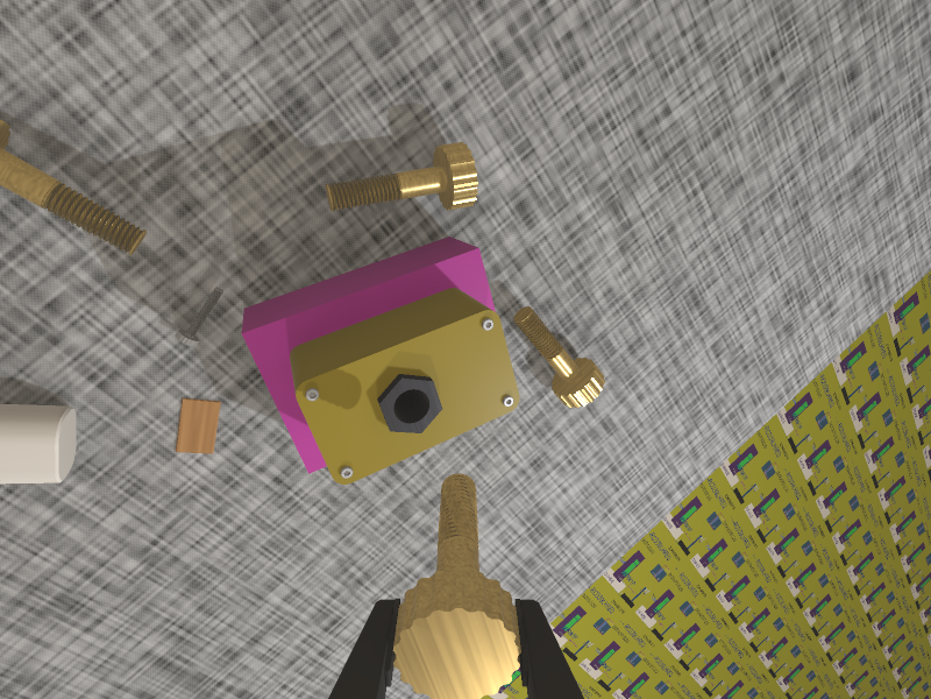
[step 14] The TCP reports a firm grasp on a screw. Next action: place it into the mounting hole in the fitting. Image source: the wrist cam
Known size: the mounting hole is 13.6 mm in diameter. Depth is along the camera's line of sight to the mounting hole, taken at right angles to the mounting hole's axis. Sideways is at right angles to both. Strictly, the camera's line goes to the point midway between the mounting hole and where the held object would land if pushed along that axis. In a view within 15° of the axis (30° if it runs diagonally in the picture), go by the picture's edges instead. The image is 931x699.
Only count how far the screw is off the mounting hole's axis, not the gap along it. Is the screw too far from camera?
Yes

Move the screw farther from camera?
No

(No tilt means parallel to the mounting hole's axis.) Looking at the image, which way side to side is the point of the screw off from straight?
Right

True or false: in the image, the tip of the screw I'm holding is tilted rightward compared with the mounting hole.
True
